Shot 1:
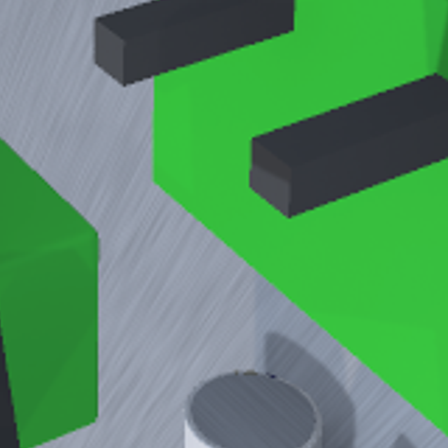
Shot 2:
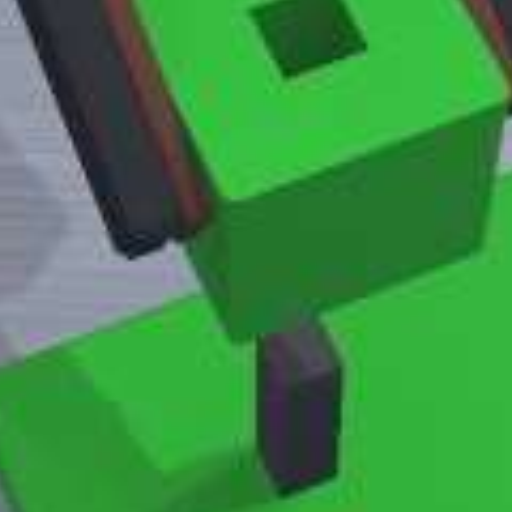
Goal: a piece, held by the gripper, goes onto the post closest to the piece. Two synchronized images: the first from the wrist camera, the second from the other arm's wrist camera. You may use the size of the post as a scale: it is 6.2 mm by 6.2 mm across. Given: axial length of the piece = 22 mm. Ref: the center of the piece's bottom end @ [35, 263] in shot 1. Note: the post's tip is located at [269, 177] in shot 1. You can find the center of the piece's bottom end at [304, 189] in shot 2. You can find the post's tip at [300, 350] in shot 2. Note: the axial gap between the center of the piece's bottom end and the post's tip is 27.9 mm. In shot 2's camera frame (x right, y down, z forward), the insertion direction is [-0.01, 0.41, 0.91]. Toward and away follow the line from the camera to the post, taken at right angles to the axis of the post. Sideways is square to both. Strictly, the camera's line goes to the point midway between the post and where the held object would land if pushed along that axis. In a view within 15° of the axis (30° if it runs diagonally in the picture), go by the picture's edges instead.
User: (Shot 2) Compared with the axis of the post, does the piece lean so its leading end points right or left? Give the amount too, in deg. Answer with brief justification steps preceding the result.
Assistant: Leading end at [304, 189]
20 mm back along its center line: [308, 43]
If it were straight, that would be at [308, 43]
The difference has a component of 0.6 px left
At about 13.87 px/mm, that's 0.6 / 13.87 = 0.0 mm
Its tail end leans asin(0.0 / 20) = 0° that way
Final answer: 0 degrees
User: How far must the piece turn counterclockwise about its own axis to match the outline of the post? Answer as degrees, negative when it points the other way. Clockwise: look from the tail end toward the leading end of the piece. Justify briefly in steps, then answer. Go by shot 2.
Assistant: Across its leading end, its midline runs from [177, 237] to [429, 141]
Matched to the post, that would run from [177, 237] to [429, 141]
So it's rolled about 0°
Final answer: 0
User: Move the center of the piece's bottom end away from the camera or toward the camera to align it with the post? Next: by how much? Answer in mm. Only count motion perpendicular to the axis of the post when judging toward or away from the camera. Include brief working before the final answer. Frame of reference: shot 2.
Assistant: Shot 2: leading end at [304, 189], post at [300, 350]
Shot 1: leading end at [35, 263], post at [269, 177]
Let g be the gap along the axis, d the offset away from shot 2's camera, and s the offset to the right in shot 2
s ≈ 0.0 mm
In shot 2 it looks 12.9 mm out along the axis: 0.46 g + 0.89 d = 12.9
In shot 1 it looks 23.6 mm out along the axis: 0.84 g - 0.2 d + 0.5 s = 23.6
Solving: g = 28.1 mm, d = 0.0 mm
Final answer: 0.0 mm
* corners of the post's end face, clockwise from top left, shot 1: [251, 137], [291, 168], [288, 218], [249, 187]
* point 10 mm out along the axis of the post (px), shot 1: [188, 207]
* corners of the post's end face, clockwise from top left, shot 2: [255, 334], [316, 310], [344, 365], [282, 389]
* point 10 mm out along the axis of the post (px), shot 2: [301, 297]
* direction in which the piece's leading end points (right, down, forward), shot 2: [-0.01, 0.41, 0.91]
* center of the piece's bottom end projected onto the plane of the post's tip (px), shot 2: [300, 350]
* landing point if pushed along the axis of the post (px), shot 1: [269, 177]
